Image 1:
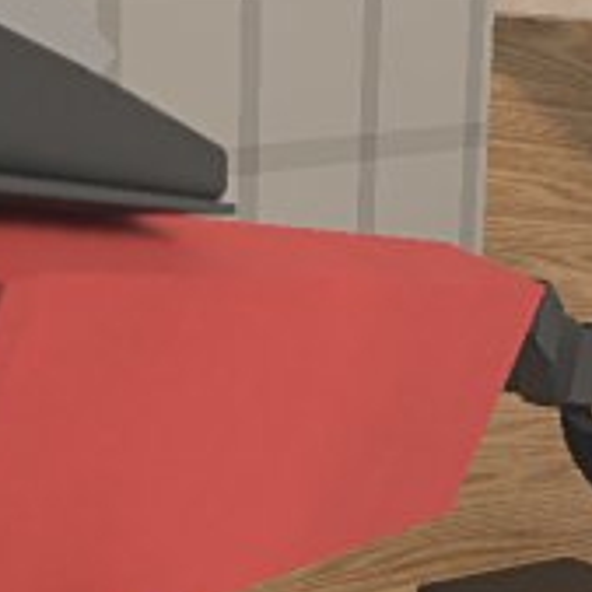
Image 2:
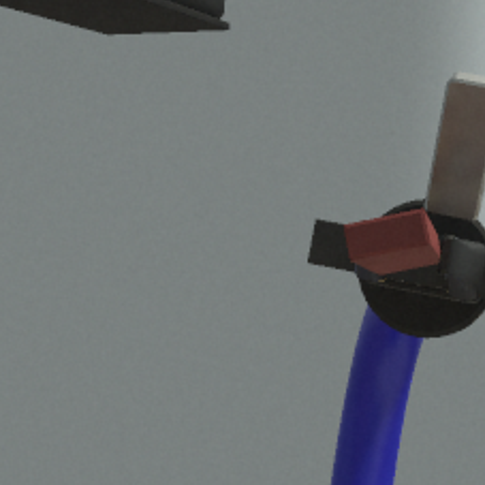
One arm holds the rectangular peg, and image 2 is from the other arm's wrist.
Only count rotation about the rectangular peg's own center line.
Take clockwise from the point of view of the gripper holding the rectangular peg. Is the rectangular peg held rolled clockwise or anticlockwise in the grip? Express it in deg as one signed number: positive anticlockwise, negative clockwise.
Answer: -22.2
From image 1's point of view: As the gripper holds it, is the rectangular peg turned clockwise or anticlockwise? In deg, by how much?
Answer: 22.2 degrees clockwise
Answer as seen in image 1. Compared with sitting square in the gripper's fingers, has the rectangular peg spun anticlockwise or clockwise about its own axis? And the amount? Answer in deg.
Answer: 22.2 degrees clockwise
